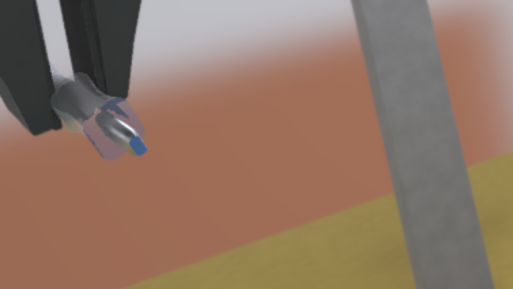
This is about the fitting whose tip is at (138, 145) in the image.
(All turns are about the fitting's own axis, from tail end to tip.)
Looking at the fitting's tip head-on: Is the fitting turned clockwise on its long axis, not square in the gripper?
no

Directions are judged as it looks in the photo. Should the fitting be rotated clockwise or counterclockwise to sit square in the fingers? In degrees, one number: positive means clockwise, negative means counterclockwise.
+18.4

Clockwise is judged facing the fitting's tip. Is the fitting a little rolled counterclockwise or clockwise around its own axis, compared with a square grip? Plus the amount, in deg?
counterclockwise, 18.4°

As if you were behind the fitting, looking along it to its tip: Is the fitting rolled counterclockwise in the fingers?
no
